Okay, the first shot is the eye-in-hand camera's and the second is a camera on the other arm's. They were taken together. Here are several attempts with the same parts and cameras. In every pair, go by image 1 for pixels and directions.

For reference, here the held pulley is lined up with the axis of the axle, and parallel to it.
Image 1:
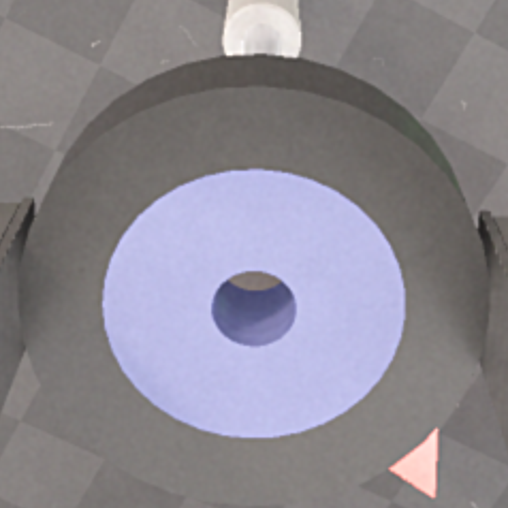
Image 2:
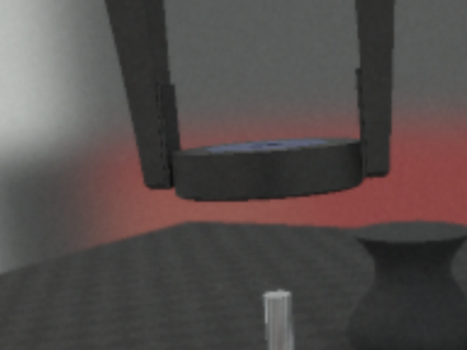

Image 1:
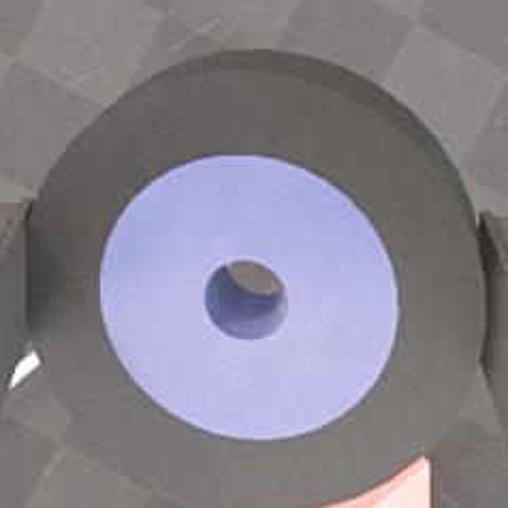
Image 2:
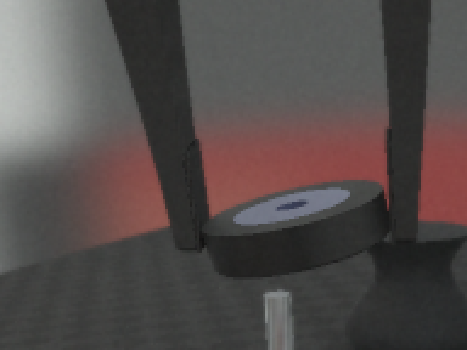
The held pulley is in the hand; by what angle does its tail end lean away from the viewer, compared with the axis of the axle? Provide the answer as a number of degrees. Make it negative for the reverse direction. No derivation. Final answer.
6
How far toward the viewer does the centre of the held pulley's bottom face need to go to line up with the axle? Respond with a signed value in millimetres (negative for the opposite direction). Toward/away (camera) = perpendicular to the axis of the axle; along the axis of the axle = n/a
-3
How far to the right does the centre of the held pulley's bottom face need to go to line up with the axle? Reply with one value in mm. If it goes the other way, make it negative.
-6
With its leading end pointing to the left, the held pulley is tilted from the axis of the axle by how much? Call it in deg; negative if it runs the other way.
-9
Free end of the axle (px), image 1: [207, 248]
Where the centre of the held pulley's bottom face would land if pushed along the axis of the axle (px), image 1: [263, 227]
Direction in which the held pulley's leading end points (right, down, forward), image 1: [0.15, -0.18, 0.97]

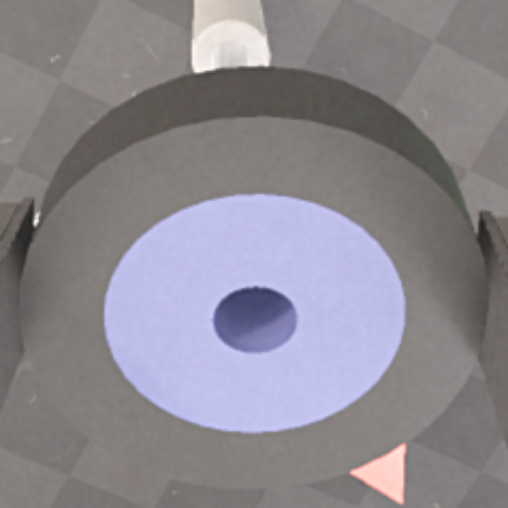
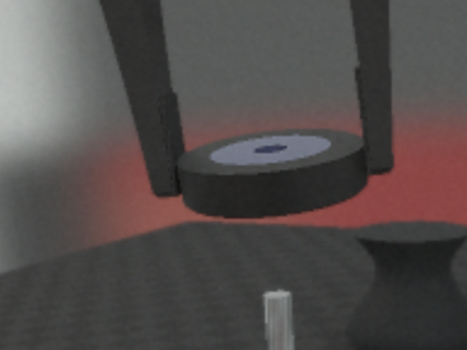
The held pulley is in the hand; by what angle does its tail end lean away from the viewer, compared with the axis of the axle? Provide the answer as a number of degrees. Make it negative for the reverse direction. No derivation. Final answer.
9
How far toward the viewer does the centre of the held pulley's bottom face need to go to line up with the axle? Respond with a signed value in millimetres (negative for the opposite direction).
-3
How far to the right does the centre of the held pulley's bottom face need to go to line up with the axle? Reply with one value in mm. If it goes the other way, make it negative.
-1
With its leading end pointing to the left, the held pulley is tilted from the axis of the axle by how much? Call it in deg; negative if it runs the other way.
-2
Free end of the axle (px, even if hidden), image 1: [238, 180]
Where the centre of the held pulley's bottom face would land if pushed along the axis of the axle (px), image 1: [246, 157]
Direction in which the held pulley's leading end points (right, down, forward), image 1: [-0.03, -0.42, 0.91]
